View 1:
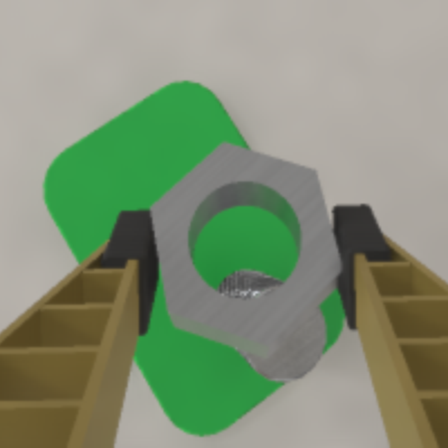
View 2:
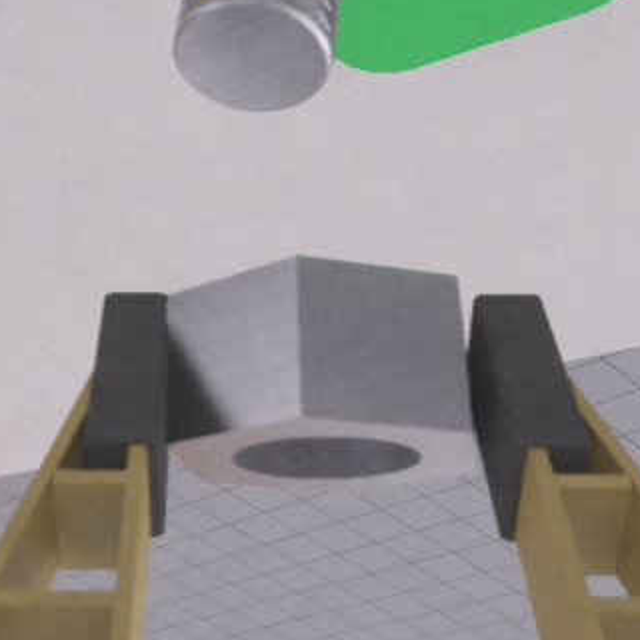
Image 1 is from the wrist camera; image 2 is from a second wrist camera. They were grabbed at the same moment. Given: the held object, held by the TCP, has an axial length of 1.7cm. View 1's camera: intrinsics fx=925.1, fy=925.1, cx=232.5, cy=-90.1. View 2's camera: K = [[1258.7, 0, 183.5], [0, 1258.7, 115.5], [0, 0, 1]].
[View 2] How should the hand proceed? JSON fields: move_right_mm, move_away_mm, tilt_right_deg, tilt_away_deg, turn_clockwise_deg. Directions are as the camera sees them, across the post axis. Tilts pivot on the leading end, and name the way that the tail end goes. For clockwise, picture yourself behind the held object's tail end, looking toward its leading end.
{"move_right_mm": -11.8, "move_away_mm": -15.9, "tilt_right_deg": -8, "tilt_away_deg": -14, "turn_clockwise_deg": 0}
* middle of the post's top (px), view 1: (283, 333)
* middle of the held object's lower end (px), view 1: (245, 258)
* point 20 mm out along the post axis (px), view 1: (300, 345)
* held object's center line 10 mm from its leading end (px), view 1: (245, 247)
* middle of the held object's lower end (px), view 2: (320, 311)
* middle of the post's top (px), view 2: (251, 60)
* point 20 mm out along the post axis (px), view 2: (230, 189)
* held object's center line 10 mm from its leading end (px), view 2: (323, 396)
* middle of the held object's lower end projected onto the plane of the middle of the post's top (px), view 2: (335, 159)
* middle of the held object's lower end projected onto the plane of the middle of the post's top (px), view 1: (231, 253)
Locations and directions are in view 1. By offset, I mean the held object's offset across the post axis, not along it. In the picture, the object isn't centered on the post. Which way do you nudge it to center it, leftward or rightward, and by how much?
Rightward, 11.4 mm
